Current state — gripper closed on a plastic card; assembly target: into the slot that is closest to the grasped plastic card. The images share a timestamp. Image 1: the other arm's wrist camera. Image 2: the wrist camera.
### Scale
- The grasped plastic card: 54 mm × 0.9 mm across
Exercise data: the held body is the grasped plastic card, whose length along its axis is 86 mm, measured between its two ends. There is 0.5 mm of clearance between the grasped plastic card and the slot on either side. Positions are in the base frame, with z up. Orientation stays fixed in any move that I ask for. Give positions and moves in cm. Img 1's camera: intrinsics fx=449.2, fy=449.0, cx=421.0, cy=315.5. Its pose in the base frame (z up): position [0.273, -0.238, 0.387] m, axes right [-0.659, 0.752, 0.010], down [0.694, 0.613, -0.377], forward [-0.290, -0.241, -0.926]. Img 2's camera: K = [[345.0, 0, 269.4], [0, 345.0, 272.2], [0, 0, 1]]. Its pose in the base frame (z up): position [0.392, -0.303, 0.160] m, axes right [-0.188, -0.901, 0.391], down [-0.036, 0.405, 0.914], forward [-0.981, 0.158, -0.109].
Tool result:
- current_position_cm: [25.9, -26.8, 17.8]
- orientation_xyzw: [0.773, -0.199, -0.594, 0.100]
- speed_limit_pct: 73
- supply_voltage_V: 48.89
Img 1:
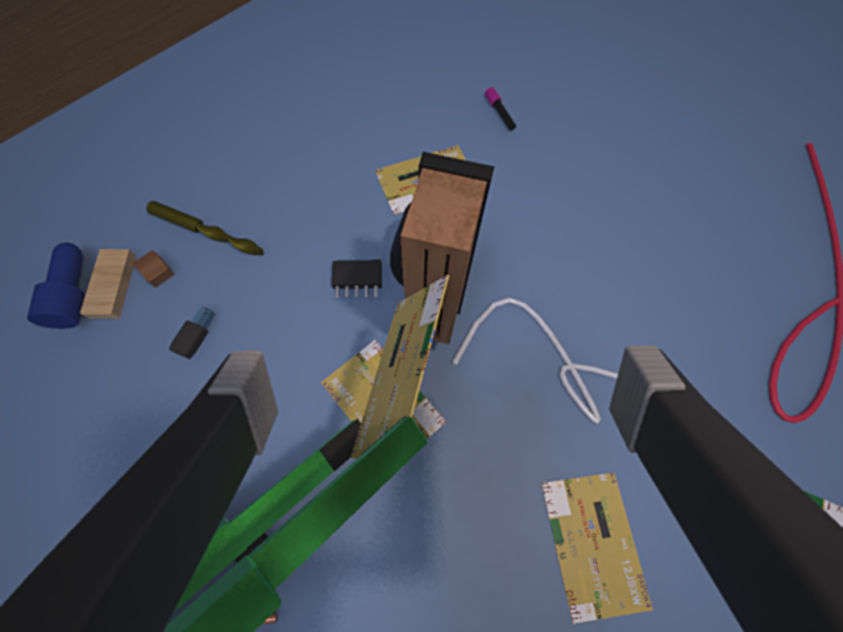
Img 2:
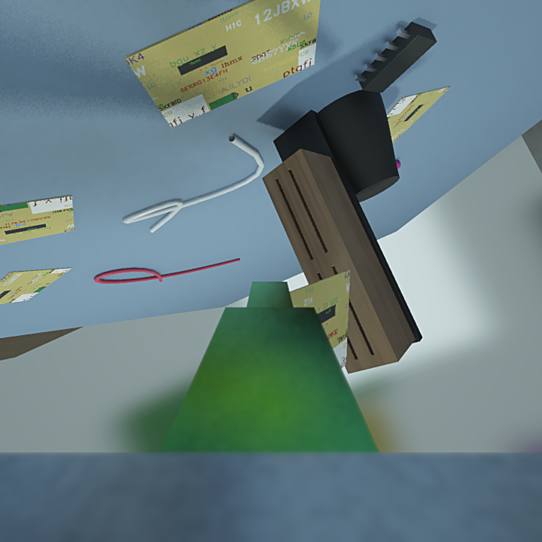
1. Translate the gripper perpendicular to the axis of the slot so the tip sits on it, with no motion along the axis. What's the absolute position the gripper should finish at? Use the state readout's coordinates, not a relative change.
[25.9, -26.8, 17.6]
